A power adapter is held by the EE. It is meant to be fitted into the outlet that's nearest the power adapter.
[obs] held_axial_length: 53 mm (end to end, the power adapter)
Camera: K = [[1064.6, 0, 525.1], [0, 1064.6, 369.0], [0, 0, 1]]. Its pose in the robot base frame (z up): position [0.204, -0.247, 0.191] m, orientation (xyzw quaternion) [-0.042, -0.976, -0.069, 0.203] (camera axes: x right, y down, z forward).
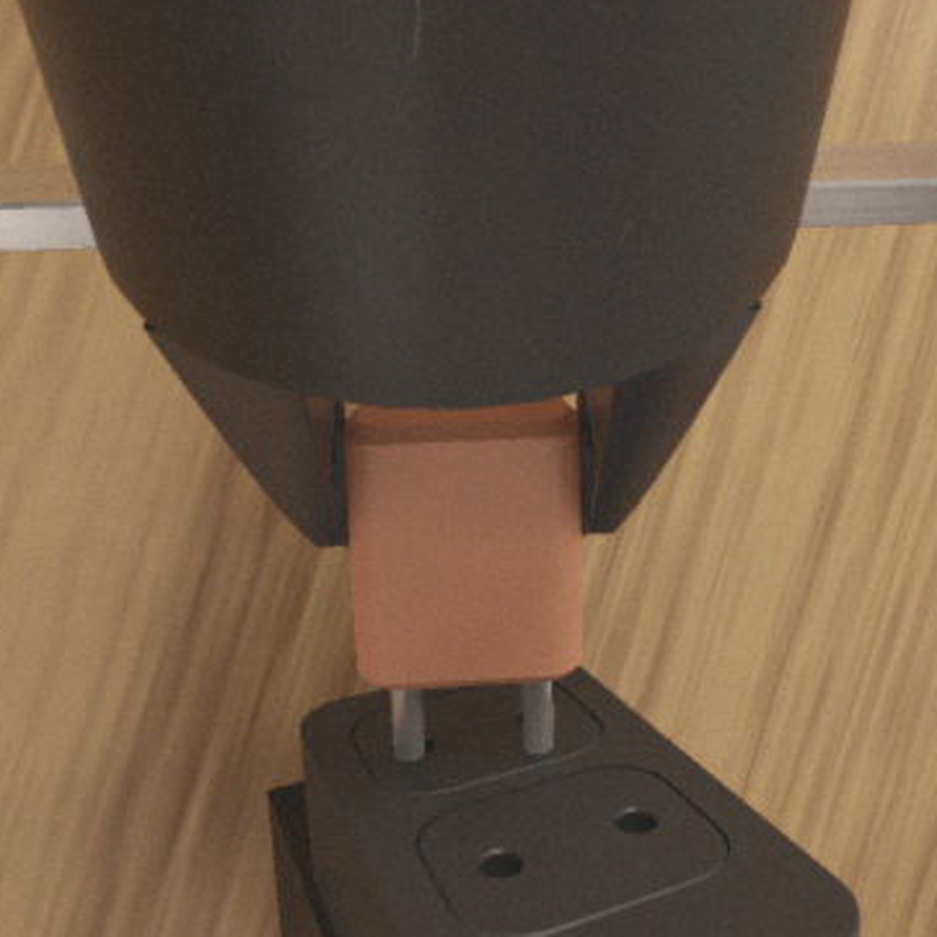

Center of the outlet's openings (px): (476, 729)
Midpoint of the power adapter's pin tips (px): (474, 752)
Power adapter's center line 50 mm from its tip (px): (462, 428)
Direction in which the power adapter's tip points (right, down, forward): [0.02, 0.97, 0.24]
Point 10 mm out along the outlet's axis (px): (472, 669)
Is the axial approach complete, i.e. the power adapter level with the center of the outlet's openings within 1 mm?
Yes
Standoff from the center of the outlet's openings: 0.6 mm
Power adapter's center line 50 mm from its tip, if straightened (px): (452, 421)
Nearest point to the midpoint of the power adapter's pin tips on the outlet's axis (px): (475, 726)
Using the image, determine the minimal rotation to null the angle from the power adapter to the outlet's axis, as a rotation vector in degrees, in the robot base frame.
[5, 0, 0]
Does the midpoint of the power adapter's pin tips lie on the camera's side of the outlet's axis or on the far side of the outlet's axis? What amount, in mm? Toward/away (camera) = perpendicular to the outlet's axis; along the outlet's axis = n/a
Camera's side, 7.9 mm
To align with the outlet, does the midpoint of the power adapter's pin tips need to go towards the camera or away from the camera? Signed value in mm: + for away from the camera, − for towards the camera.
7.9
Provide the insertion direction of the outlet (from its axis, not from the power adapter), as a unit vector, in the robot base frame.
[0.00, 1.00, 0.00]
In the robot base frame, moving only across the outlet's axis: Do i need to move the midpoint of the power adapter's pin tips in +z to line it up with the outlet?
No
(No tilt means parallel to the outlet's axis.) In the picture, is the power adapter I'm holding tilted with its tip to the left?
Yes
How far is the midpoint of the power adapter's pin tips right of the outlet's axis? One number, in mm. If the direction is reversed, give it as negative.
-0.5
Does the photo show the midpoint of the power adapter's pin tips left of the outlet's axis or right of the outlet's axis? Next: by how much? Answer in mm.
Left, 0.5 mm
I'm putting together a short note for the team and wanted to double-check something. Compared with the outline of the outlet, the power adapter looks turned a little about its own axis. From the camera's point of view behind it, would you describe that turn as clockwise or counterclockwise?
Clockwise
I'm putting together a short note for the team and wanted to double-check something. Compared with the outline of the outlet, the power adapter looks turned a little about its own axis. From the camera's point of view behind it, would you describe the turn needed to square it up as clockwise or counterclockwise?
Counterclockwise
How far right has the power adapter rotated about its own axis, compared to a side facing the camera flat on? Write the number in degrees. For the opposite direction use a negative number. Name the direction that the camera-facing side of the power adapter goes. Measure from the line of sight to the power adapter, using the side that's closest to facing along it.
0
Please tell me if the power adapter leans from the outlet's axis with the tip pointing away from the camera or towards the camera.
Away
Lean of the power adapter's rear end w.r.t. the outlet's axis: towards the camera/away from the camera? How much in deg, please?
Towards, 5 degrees
